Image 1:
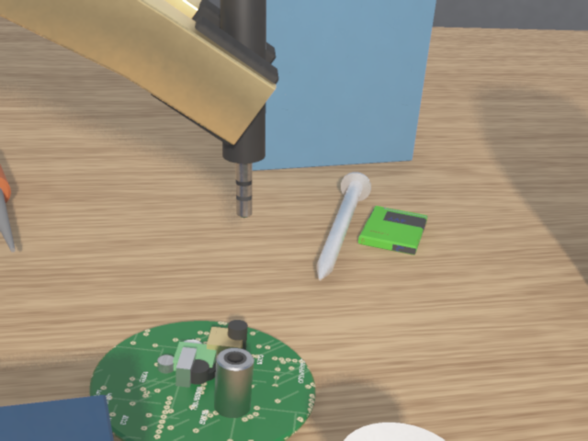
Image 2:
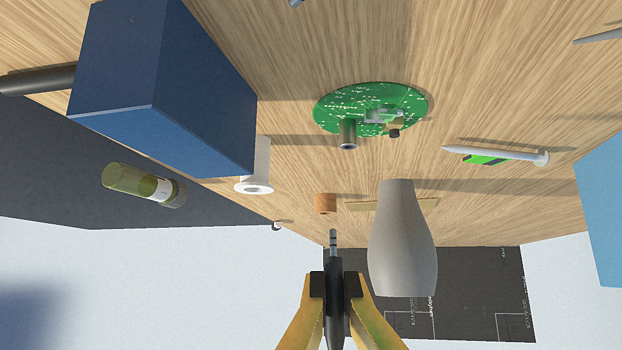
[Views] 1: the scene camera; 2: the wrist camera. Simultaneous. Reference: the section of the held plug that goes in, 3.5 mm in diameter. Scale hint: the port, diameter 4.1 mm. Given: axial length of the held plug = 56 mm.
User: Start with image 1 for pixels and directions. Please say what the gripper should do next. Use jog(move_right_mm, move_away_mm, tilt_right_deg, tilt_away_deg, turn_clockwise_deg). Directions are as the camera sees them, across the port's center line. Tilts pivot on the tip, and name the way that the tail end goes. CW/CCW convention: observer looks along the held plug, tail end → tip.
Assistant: jog(-0.1, 9.1, 3, 0, 0)
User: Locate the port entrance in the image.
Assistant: (235, 358)
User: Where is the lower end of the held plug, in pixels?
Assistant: (244, 215)
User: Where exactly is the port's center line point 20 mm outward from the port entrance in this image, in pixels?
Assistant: (239, 288)
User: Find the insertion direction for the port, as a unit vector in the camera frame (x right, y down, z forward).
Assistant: [-0.08, 0.90, 0.43]
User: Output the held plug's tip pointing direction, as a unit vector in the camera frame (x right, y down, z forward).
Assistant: [-0.02, 0.90, 0.43]
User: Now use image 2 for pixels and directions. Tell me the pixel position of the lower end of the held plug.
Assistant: (332, 229)
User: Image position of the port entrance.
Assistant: (348, 147)
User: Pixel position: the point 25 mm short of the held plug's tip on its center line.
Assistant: (333, 281)
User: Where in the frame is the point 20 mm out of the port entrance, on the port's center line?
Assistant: (349, 183)
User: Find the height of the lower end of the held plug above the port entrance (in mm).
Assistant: 43.8
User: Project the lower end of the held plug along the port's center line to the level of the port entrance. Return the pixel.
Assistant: (331, 147)
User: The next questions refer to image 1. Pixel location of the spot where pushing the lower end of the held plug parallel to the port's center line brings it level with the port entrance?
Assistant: (234, 380)
